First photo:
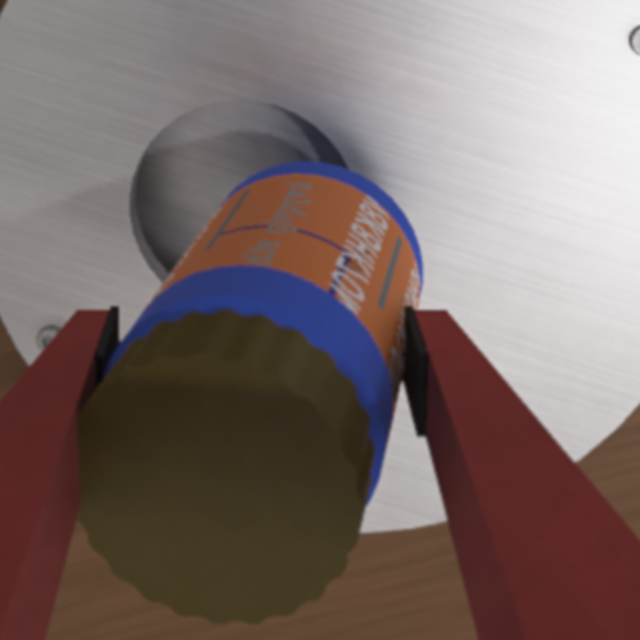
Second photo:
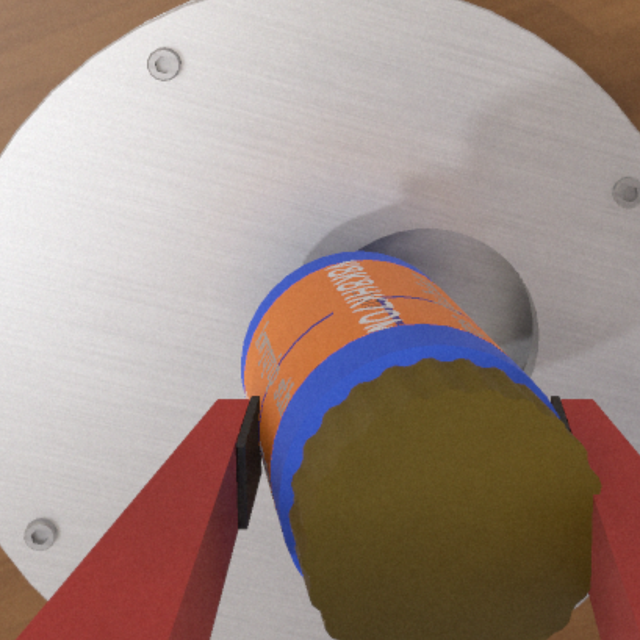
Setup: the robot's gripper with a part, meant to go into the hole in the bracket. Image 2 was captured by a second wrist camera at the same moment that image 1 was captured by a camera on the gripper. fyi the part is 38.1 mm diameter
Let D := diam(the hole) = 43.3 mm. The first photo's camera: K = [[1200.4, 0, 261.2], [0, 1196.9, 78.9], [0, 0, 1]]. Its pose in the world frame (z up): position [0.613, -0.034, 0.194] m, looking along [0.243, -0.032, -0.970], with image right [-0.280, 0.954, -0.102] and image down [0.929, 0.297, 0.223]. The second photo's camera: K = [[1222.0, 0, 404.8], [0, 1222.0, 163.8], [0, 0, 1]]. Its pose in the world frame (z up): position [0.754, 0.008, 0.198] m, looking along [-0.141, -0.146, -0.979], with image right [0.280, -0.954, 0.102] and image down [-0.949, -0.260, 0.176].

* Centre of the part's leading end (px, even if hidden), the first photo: (314, 261)
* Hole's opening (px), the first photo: (242, 211)
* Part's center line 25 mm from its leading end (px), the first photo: (285, 325)
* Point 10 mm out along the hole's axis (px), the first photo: (236, 229)
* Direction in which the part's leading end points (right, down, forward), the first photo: [0.22, -0.25, 0.94]
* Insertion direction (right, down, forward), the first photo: [0.10, -0.22, 0.97]
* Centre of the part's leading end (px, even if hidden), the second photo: (351, 357)
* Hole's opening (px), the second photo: (424, 342)
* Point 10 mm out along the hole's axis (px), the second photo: (430, 360)
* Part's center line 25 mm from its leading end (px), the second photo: (380, 407)
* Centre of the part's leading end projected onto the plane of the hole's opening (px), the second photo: (346, 328)
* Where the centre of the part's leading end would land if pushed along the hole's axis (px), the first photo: (319, 229)

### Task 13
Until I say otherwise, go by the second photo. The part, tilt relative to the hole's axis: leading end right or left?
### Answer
Left

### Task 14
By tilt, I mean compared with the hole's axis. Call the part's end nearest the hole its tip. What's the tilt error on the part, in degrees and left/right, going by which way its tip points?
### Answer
7° left

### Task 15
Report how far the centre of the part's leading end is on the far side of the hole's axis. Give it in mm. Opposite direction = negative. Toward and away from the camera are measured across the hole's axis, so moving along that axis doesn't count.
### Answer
-6.6

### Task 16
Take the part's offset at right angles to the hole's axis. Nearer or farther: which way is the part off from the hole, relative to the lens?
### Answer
Nearer

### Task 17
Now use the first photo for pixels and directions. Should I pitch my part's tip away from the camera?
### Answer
Yes.

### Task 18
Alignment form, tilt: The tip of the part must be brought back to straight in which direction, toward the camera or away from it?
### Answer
The tip must be brought back 3° away from the camera.
